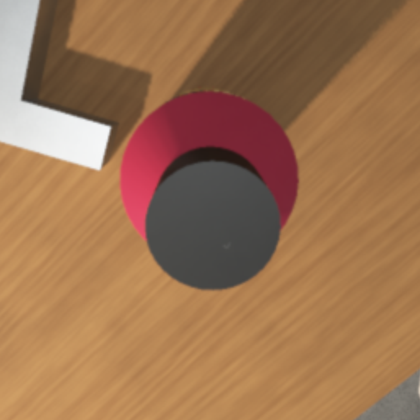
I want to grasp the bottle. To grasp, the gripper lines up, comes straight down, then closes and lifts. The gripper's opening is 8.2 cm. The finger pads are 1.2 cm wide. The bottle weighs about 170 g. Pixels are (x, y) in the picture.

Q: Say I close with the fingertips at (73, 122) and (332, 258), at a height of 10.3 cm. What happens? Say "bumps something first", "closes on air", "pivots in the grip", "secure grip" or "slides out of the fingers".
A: secure grip
